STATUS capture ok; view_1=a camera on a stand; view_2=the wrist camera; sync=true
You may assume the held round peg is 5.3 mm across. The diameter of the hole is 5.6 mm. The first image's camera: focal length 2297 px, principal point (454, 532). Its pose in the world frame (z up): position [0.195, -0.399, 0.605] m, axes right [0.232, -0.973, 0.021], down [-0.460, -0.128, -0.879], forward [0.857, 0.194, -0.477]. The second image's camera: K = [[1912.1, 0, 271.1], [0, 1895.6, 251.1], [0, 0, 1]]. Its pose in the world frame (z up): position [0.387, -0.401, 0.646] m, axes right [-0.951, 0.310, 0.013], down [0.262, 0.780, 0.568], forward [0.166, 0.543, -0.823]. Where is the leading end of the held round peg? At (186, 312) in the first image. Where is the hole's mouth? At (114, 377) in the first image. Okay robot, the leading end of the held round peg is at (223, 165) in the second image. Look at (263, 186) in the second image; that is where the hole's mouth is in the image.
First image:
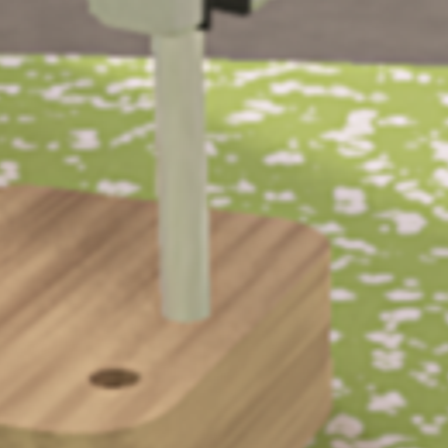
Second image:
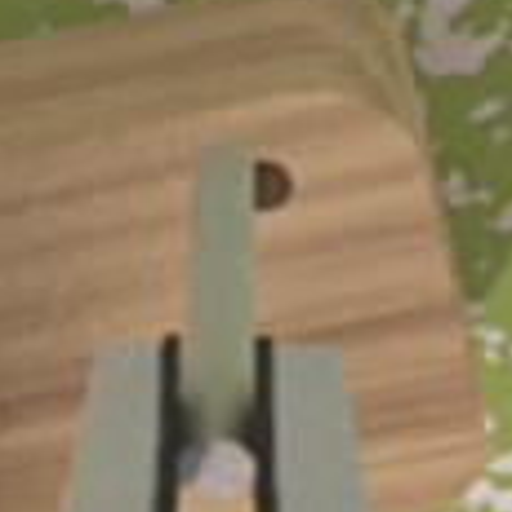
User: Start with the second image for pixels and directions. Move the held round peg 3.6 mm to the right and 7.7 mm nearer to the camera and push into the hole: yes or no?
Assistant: No. That move goes the wrong way. Shift the held round peg 3.6 mm to the right and 7.7 mm further from the camera. Then slide it straight in.

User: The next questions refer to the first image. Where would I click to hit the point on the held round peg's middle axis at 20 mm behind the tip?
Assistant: (180, 137)

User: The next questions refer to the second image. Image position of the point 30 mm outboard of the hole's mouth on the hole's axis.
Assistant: (266, 386)

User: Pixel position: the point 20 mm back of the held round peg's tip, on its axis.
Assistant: (220, 298)

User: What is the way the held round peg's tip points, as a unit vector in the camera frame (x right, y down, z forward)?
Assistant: [-0.01, -0.56, 0.83]

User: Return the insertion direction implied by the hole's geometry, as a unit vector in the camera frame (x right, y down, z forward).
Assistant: [-0.01, -0.57, 0.82]

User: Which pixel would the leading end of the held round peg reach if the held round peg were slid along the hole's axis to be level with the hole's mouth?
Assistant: (224, 115)

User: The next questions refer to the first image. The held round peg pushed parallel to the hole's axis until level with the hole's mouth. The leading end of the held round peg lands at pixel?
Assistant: (188, 383)

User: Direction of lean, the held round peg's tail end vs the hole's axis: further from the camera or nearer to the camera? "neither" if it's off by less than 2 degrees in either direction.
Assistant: neither

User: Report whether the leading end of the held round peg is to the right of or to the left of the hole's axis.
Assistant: right

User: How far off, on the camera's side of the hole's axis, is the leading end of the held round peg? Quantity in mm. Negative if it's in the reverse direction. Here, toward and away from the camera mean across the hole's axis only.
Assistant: 2.1
